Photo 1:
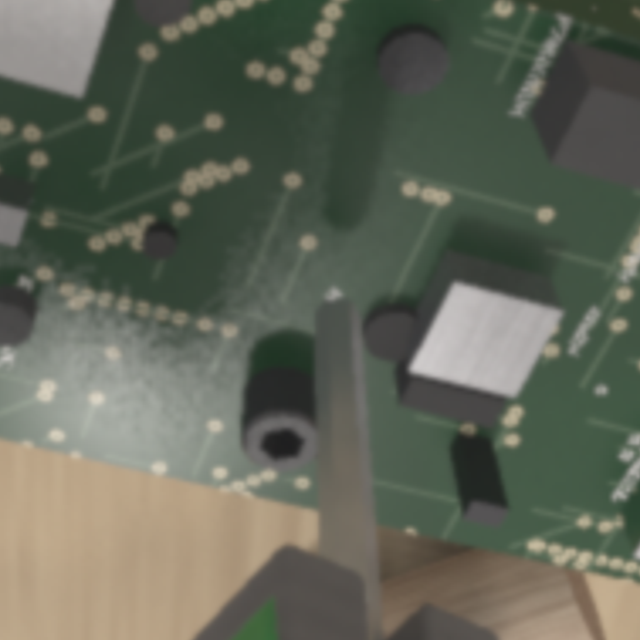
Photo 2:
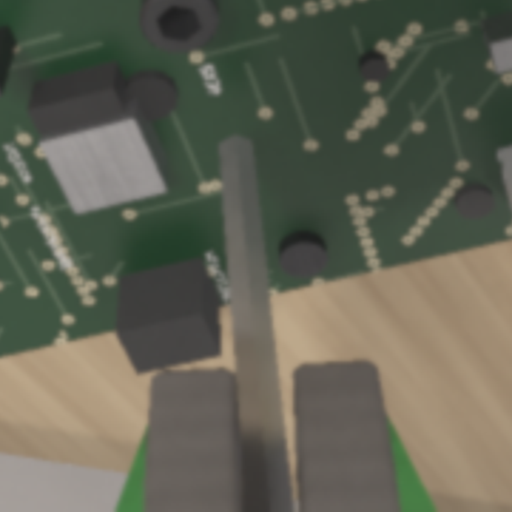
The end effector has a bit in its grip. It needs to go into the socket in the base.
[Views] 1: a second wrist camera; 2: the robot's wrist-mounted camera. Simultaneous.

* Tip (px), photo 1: (336, 311)
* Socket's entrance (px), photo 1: (282, 444)
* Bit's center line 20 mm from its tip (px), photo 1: (346, 504)
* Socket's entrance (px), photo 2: (178, 23)
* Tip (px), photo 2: (235, 147)
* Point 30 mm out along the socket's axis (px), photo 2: (166, 292)
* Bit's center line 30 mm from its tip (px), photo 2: (263, 439)
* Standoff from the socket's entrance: 0.2 mm
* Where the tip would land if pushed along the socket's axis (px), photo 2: (235, 146)
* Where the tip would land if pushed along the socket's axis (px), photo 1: (336, 310)
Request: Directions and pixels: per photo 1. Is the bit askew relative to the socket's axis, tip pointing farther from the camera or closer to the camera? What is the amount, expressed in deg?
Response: Farther, 2 degrees
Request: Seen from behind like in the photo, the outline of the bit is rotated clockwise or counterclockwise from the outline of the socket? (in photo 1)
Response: clockwise
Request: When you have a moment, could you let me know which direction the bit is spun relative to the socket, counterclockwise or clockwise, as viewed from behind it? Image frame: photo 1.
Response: Clockwise
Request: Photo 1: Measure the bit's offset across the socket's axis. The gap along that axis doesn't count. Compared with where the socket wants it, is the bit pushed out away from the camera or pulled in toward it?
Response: Pulled in
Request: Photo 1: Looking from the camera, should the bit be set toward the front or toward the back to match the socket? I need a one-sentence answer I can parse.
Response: It should be set toward the back.
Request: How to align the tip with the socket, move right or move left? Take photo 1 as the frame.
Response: Left
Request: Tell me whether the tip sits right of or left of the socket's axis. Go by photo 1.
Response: Right
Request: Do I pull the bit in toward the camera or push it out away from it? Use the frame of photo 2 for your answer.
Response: Pull it in toward the camera, 15.9 mm.
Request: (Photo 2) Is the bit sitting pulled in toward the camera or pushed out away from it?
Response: Pushed out away from the camera, 15.9 mm.
